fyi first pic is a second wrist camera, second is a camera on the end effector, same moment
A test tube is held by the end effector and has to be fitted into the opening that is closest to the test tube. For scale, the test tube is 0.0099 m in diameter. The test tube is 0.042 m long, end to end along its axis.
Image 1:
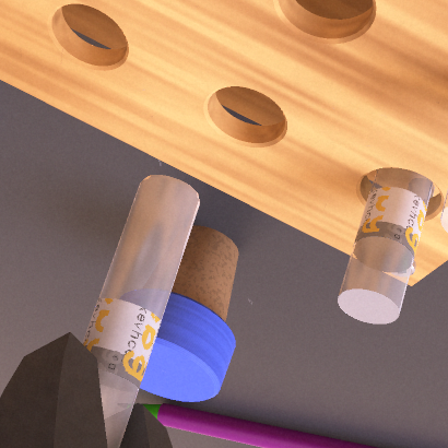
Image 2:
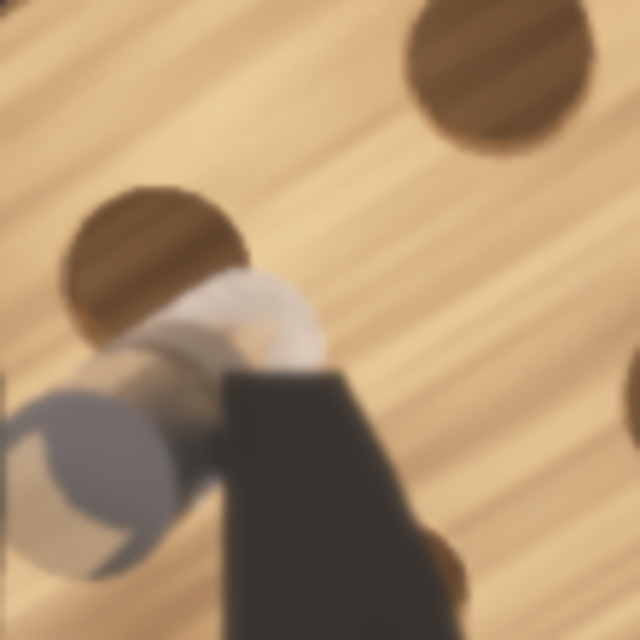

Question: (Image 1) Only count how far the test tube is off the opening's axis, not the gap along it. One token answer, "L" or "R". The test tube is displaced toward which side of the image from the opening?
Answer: L
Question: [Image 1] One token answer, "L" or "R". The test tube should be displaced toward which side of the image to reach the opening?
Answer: R
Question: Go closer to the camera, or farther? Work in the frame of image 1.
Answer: Farther.
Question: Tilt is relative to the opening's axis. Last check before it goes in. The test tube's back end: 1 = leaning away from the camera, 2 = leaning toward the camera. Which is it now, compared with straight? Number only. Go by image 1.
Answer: 1
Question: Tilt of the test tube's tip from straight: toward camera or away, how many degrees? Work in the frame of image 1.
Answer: Toward, 10°
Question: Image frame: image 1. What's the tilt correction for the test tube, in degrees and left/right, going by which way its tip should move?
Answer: 4° right
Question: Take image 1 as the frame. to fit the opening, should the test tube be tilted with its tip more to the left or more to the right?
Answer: right
